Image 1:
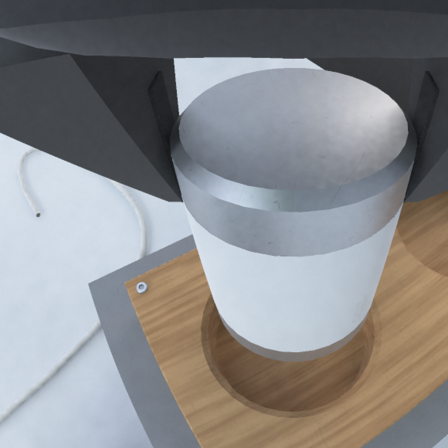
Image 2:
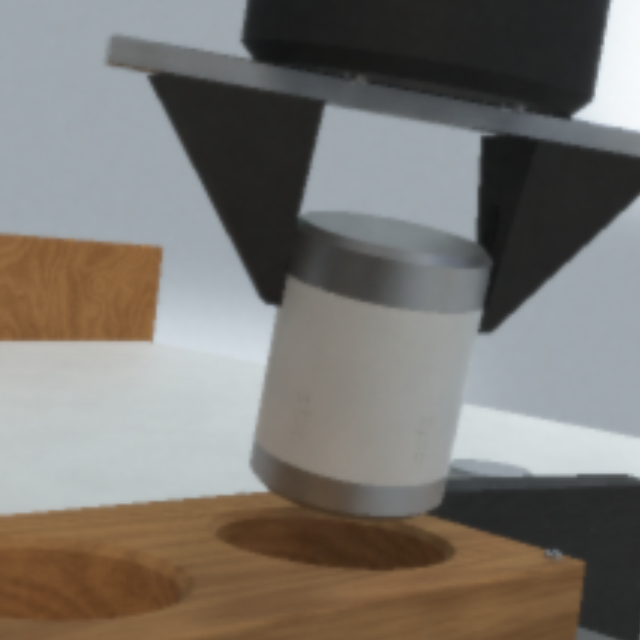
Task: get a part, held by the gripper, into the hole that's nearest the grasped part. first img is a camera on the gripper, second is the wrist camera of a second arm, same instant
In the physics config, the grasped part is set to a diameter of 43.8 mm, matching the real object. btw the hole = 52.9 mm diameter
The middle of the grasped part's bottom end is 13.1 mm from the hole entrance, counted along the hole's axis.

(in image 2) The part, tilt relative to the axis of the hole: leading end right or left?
Left

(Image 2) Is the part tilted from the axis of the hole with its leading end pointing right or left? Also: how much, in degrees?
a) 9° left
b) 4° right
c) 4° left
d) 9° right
c

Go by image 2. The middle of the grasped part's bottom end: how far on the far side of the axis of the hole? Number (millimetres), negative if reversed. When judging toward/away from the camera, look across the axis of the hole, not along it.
-6.3

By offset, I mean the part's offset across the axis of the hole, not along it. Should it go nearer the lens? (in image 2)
No

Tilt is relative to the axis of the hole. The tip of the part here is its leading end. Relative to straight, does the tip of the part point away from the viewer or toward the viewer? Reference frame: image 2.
away

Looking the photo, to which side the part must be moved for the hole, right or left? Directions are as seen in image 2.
Left

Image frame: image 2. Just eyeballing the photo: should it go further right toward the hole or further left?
It should go further left.
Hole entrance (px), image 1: (292, 327)
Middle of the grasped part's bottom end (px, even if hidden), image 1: (293, 293)
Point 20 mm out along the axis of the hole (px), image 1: (294, 306)
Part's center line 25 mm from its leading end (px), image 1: (293, 236)
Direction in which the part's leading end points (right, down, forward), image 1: [0.00, 0.75, 0.67]
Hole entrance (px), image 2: (331, 536)
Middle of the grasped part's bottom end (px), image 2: (345, 485)
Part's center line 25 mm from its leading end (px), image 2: (365, 378)
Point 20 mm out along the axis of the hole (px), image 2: (341, 449)
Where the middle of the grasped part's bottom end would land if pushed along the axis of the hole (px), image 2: (338, 543)
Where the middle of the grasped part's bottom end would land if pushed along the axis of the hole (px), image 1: (292, 308)

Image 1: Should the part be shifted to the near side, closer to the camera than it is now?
Yes
